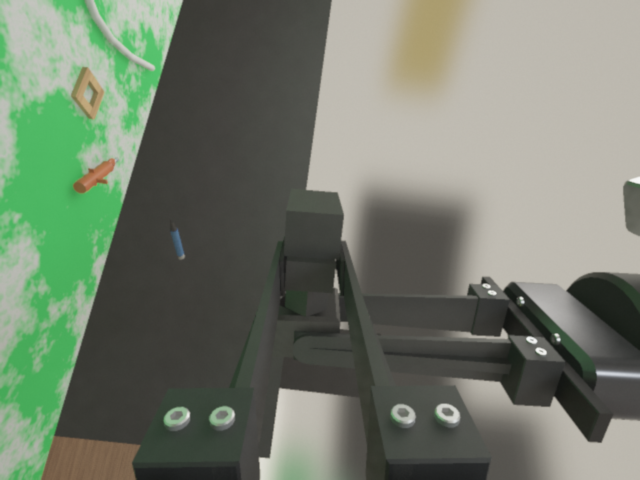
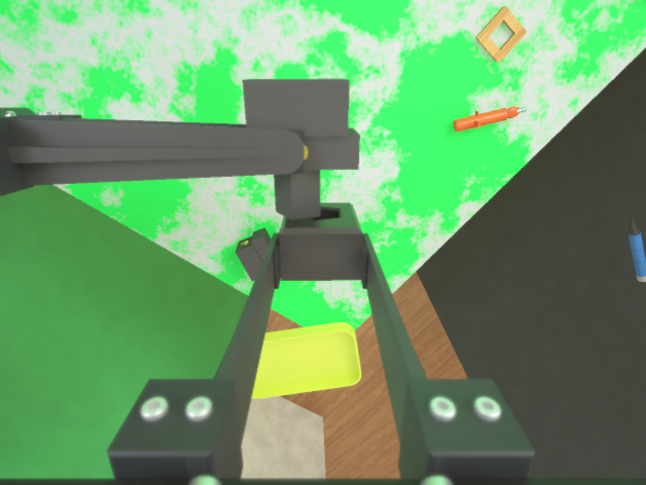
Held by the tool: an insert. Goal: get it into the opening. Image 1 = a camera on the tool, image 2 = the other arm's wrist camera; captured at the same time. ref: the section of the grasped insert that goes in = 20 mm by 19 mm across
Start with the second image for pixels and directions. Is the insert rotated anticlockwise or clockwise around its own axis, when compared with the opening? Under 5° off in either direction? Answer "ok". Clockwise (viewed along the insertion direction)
ok
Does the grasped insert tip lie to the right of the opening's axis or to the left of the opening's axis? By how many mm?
8.8 mm left
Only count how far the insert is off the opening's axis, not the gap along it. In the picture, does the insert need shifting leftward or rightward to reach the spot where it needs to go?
It needs shifting rightward.
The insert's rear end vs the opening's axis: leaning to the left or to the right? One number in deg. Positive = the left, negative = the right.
0.1
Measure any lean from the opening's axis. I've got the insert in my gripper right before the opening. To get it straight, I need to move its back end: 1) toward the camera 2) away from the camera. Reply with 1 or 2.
2
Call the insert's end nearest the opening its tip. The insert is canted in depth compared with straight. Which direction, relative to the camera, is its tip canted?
Away from the camera
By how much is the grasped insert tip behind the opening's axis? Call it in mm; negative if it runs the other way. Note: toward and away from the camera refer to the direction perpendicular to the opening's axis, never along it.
-5.0
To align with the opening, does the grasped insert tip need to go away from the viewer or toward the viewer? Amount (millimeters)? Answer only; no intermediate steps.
5.0 mm away
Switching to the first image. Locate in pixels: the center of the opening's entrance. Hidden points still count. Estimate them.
(296, 299)
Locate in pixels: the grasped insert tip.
(305, 305)
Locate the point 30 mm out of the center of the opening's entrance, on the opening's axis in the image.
(297, 245)
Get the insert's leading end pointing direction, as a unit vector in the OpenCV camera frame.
[-0.09, 0.93, 0.35]
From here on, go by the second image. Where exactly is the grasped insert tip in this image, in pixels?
(300, 212)
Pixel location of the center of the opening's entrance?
(319, 212)
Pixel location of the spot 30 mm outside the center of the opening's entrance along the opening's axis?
(319, 144)
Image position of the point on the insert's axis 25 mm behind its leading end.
(298, 154)
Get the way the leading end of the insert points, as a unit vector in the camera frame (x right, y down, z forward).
[0.00, 0.91, 0.41]
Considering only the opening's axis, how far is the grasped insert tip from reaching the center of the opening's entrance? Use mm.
2.0 mm
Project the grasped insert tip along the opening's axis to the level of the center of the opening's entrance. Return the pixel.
(300, 216)
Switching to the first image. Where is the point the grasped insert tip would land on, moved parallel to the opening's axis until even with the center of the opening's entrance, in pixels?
(305, 309)
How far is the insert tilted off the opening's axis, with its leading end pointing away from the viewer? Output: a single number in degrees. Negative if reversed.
0.3
